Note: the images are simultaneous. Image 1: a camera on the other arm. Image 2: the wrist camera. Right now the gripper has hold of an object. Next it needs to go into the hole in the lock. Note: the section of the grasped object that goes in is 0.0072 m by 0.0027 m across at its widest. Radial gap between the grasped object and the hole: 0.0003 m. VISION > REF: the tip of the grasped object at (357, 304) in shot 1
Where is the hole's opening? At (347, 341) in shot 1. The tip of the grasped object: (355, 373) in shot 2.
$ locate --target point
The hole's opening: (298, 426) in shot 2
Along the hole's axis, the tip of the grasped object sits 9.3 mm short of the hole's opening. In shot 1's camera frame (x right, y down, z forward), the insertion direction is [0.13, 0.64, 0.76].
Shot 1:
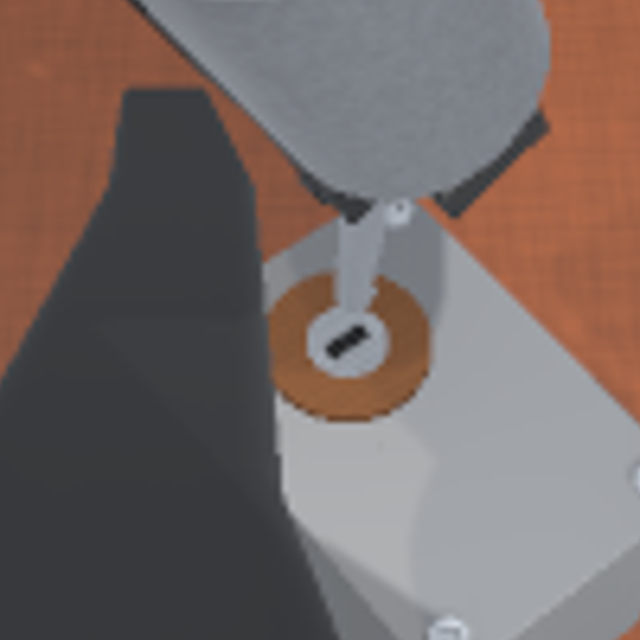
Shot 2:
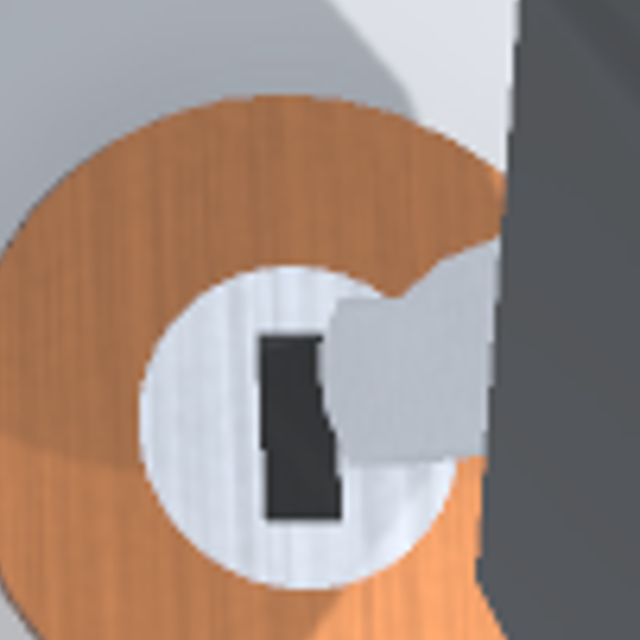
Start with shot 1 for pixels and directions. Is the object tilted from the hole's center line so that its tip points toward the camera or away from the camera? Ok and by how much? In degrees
0°

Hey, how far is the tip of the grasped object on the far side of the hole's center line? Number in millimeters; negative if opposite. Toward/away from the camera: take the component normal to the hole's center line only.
1.2

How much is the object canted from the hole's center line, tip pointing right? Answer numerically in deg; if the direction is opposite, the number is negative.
0

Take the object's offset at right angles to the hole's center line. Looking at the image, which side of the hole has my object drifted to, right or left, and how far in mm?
Right, 1.1 mm

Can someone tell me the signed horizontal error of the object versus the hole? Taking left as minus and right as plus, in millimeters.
+1.1 mm
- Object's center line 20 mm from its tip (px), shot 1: (363, 230)
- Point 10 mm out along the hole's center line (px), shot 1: (349, 307)
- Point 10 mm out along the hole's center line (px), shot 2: (366, 414)
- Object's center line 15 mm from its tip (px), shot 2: (474, 347)
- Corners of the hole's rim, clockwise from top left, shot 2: (255, 332), (333, 332), (342, 521), (264, 521)
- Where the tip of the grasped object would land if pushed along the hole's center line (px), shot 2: (294, 386)
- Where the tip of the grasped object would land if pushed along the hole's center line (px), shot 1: (354, 335)
